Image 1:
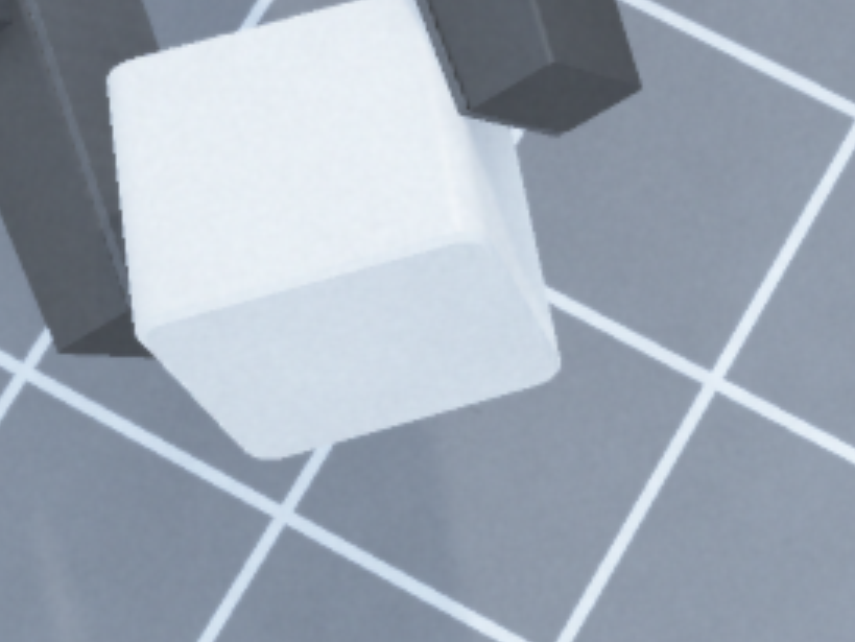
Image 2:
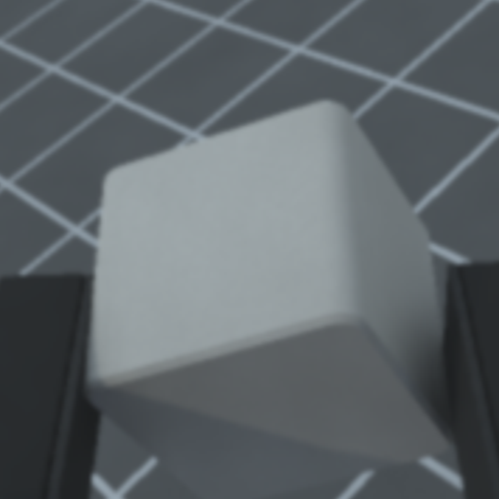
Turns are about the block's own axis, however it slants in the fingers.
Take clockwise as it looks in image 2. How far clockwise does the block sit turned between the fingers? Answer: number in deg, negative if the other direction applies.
-24.5
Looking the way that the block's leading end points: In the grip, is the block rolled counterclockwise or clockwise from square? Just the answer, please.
counterclockwise
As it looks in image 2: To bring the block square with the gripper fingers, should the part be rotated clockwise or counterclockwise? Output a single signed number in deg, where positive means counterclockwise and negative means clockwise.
-24.5
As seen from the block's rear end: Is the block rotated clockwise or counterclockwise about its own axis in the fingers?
counterclockwise
